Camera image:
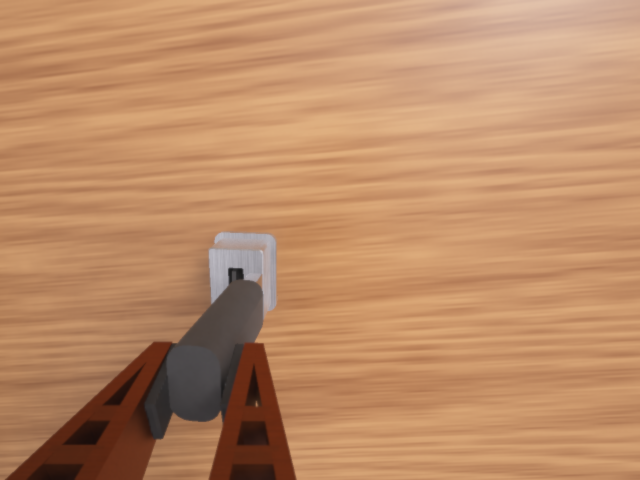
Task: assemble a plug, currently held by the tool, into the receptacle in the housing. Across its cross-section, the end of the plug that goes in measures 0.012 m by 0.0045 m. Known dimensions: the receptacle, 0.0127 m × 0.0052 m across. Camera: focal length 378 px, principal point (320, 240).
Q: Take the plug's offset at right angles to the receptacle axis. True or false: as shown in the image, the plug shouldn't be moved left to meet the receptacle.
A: False
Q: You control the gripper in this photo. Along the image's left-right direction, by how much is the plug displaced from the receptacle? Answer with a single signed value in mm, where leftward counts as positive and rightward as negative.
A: -7.9 mm
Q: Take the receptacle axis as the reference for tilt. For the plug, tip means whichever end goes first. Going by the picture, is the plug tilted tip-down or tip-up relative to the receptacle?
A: tip-down
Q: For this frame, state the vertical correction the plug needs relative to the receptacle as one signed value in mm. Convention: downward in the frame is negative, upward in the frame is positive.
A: -0.9 mm
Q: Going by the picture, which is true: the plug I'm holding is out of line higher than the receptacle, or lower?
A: higher
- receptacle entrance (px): (236, 285)
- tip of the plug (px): (255, 291)
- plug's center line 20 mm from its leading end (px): (237, 318)
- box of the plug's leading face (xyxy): [248, 272, 262, 309]
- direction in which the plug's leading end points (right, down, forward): [0.07, -0.23, 0.97]
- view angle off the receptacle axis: 27°
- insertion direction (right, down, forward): [0.06, -0.26, 0.97]
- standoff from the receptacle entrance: 6.3 mm
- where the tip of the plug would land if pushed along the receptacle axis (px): (259, 283)
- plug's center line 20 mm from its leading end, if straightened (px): (238, 320)
